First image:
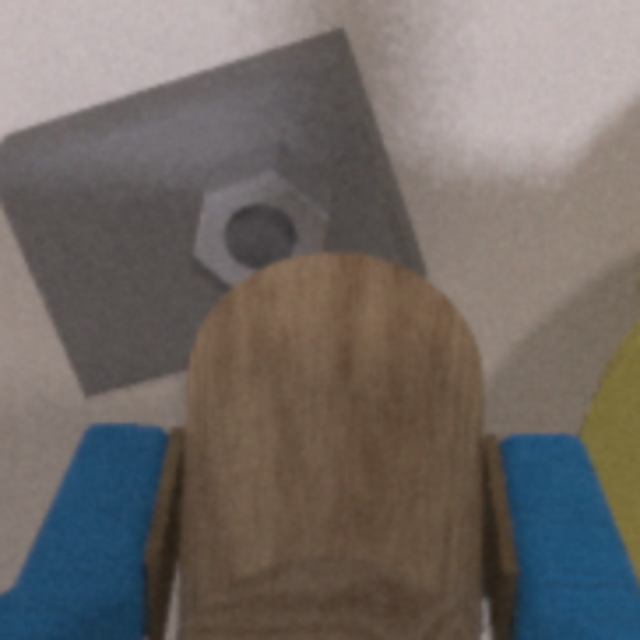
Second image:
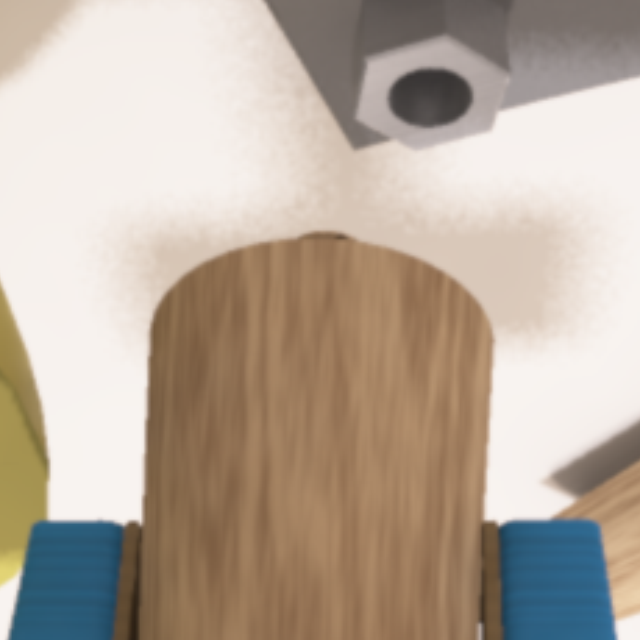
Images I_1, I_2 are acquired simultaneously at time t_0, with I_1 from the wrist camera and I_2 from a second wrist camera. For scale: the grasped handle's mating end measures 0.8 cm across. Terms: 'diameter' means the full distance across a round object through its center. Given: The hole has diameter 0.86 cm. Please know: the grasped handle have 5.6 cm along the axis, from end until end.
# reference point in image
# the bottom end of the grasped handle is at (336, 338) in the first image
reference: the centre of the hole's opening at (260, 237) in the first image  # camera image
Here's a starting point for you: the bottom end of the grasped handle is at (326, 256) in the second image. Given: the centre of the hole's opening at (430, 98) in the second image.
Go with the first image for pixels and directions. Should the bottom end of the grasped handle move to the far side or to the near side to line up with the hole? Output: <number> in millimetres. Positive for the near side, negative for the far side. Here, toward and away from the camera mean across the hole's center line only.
+0.6
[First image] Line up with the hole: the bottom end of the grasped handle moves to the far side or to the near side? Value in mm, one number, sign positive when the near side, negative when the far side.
+0.6
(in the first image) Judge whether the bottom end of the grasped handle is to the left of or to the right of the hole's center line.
right
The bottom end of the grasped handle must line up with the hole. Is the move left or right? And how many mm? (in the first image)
10.2 mm left
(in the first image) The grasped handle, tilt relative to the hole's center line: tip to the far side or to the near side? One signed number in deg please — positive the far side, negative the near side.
-1
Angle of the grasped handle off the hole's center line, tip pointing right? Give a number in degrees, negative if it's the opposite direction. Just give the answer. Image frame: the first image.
-2
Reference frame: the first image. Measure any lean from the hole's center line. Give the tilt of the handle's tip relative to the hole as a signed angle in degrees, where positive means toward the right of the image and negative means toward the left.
-2°
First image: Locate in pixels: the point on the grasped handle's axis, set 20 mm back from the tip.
(334, 436)
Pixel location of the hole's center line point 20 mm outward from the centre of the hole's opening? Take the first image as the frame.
(243, 309)
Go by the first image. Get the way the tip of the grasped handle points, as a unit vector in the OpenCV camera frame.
[0.02, -0.41, 0.91]
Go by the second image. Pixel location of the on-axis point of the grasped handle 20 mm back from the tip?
(316, 446)
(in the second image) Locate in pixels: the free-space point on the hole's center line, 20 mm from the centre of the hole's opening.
(437, 251)
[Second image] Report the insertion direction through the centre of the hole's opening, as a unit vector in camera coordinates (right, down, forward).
[-0.06, -0.89, 0.45]
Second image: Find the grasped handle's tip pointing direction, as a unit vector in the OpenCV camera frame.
[-0.02, -0.88, 0.47]
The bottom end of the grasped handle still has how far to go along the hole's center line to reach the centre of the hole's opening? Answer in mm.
21.9 mm
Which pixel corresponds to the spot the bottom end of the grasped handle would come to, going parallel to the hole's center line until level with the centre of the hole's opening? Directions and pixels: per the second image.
(329, 86)
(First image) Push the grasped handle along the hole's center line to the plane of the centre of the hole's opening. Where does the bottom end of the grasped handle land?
(345, 256)
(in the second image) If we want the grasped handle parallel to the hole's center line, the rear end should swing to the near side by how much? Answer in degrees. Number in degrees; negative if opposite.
-1
